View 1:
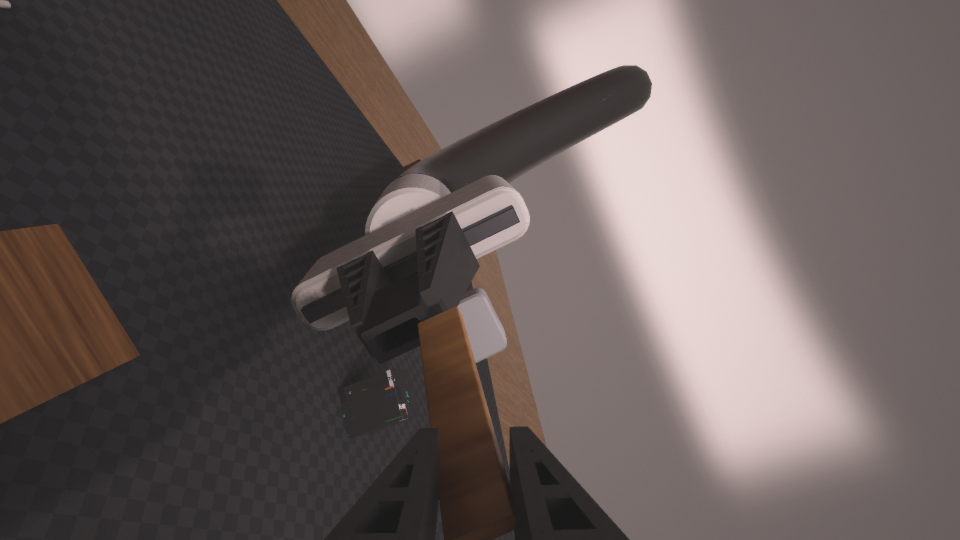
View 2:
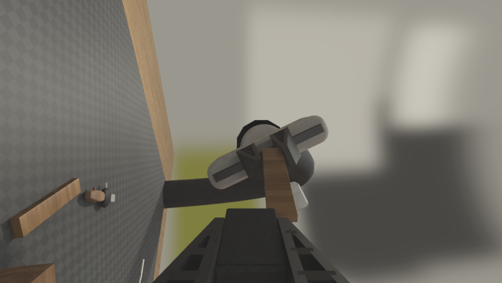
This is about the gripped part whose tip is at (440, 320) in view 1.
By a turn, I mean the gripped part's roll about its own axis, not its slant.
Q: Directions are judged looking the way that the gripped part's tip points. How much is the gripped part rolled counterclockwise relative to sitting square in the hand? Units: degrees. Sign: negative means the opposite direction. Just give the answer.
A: 21.7
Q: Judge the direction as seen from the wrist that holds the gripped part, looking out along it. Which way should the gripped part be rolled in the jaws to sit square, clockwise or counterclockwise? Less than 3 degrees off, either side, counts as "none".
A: clockwise
